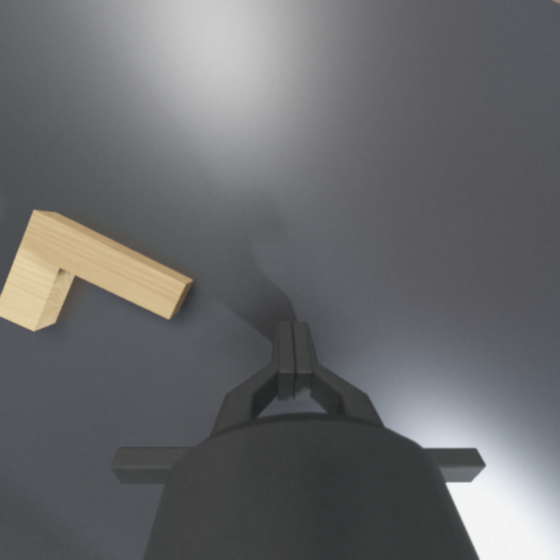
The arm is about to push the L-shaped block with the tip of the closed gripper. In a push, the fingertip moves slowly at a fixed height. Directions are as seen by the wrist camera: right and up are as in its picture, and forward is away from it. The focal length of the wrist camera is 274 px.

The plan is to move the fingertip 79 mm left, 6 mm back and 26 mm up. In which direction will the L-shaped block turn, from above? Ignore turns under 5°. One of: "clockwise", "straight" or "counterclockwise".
straight

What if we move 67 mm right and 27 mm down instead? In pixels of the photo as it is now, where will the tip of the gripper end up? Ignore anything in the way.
(424, 388)
